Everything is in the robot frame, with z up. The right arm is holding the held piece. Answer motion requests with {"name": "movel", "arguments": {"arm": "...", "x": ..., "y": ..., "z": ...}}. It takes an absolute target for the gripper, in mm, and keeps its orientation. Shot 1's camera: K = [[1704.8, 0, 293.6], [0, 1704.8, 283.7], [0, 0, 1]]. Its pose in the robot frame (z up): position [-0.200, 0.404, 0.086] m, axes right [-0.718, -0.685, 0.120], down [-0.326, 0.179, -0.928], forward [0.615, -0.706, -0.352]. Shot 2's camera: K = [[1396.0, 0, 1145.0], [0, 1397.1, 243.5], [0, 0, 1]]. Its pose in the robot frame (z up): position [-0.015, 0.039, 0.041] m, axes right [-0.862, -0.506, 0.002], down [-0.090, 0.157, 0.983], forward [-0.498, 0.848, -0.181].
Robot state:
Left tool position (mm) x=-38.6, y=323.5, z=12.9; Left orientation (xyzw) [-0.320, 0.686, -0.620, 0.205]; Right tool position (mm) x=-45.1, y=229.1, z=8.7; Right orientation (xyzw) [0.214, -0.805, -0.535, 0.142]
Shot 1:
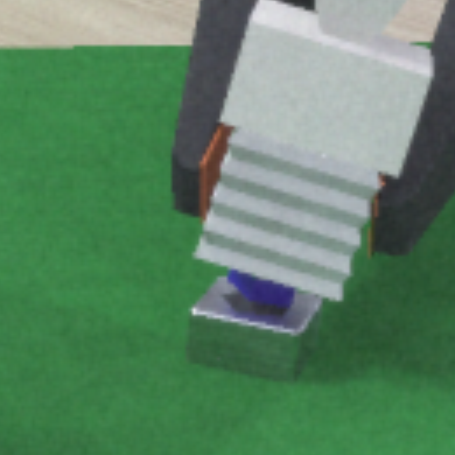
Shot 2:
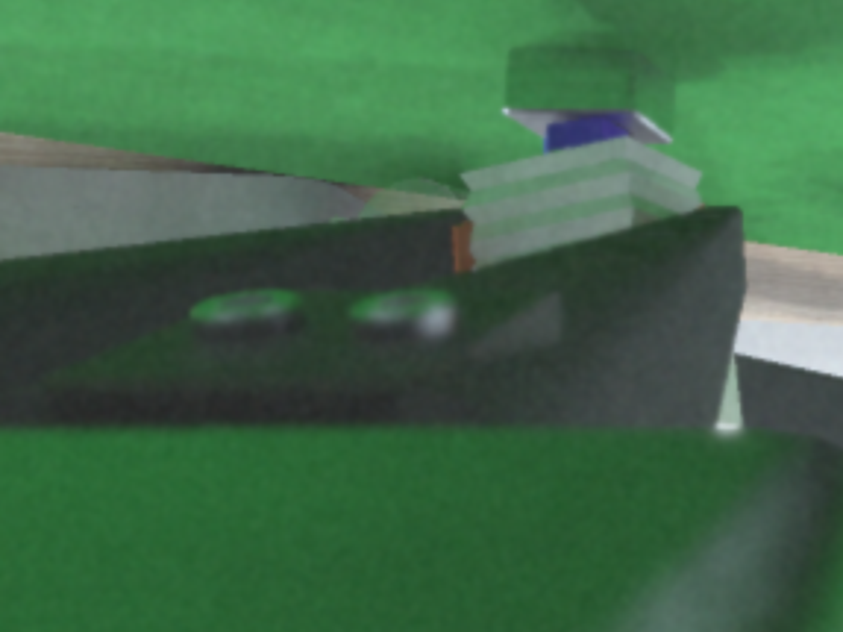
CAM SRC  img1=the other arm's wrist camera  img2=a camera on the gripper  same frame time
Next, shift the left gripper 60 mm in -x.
{"name": "movel", "arguments": {"arm": "left", "x": -98.6, "y": 323.5, "z": 12.9}}
